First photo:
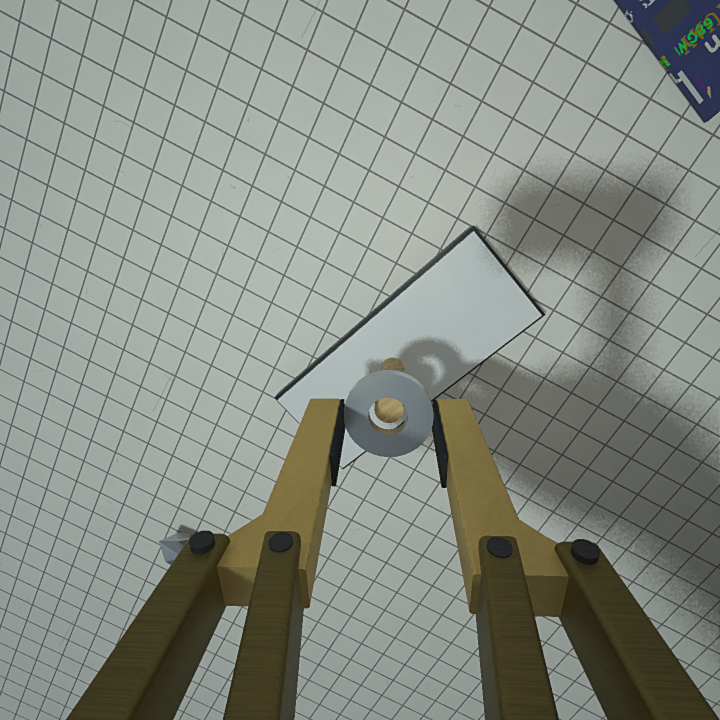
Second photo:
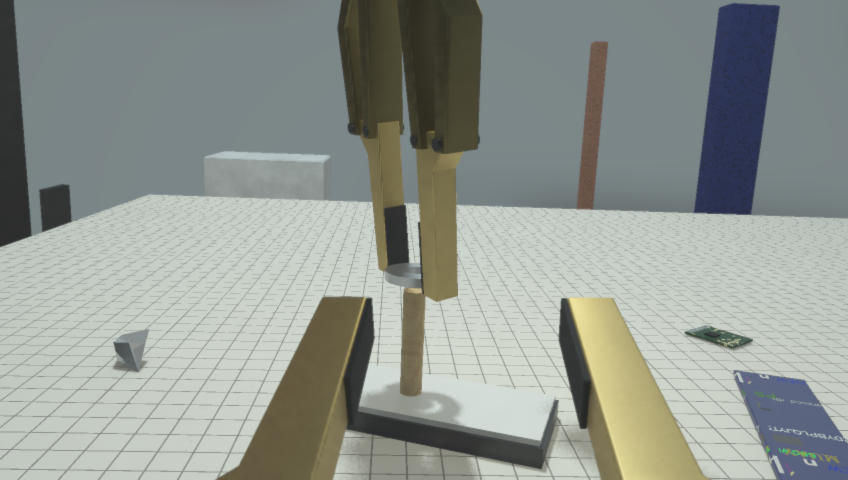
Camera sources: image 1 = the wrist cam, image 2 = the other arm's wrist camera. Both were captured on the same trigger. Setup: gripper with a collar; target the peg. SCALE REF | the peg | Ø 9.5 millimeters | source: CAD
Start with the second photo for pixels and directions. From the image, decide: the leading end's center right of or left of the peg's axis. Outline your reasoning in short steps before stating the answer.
Leading end at (417, 279), peg at (414, 290)
Gap along the axis ≈ 4.4 mm
Pushed straight on, it lands at (417, 289)
Its miss has a component of 2.4 px right
Scale that way ≈ 2.38 px/mm
Offset = 2.4 / 2.38 = 1.0 mm
=> right
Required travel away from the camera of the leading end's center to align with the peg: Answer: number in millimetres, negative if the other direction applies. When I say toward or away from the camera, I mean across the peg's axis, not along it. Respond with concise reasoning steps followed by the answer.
The second photo: leading end at (417, 279), peg at (414, 290)
The first photo: leading end at (388, 411), peg at (388, 409)
Let g be the gap along the axis, d the offset away from the second photo's camera, and s the offset to the right in the second photo
s ≈ 1.0 mm
In the second photo it looks 4.3 mm out along the axis: 0.96 g + 0.27 d = 4.3
In the first photo it looks 0.0 mm across the axis (right is positive): -0.9 d + 0.44 s = 0.0
Solving: g = 4.3 mm, d = 0.5 mm
=> -0.5
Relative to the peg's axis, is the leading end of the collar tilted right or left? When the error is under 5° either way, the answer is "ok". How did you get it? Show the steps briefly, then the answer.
Leading end at (417, 279)
10 mm back along its center line: (418, 256)
If it were straight, that would be at (418, 256)
The difference has a component of 0.0 px left
At about 2.41 px/mm, that's 0.0 / 2.41 = 0.0 mm
Its tail end leans asin(0.0 / 10) = 0° that way
=> ok
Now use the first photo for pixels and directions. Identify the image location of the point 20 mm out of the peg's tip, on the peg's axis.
(386, 436)
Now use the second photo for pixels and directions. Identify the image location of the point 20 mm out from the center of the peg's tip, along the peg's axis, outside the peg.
(416, 243)
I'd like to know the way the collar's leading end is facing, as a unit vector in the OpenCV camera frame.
[-0.04, 0.98, 0.19]
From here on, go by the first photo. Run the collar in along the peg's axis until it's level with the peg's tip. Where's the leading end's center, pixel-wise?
(388, 406)
